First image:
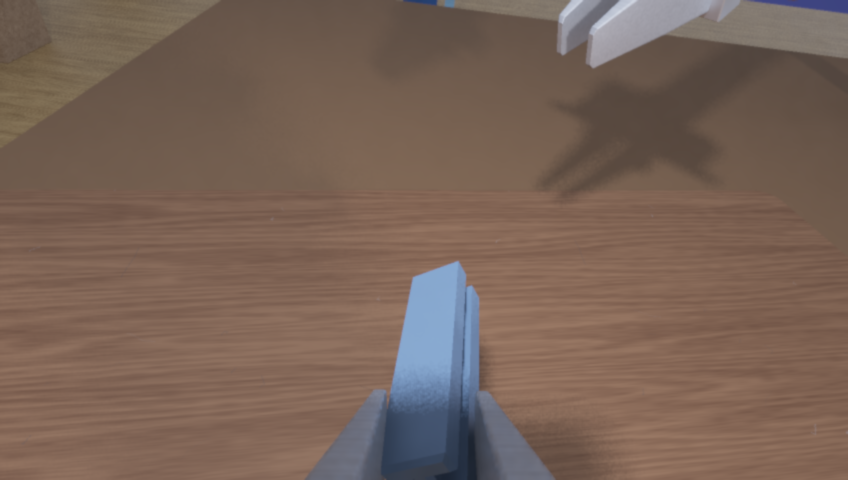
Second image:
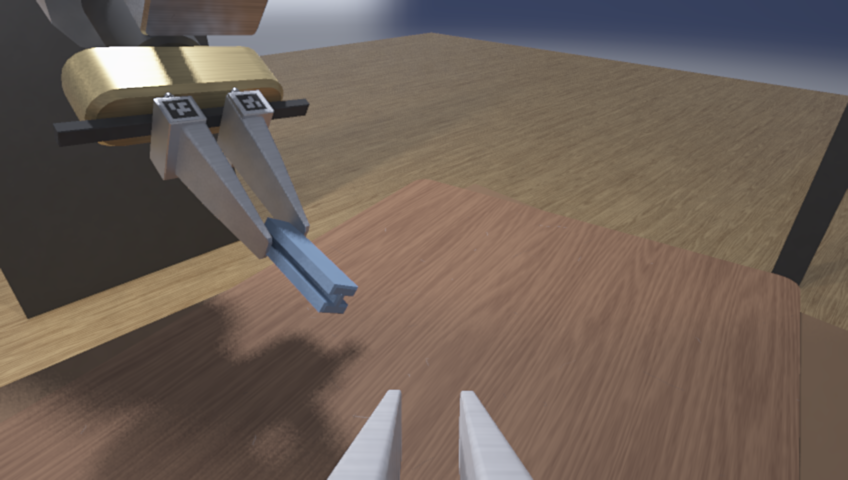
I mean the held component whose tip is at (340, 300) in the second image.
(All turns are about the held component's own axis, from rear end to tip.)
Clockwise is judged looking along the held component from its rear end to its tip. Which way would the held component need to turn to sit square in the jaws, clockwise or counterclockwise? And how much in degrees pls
clockwise, 27°
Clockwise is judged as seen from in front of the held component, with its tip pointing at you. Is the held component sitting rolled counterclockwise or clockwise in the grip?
clockwise
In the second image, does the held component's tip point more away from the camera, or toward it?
toward
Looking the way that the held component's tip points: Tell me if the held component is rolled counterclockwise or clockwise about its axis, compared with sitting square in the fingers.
counterclockwise
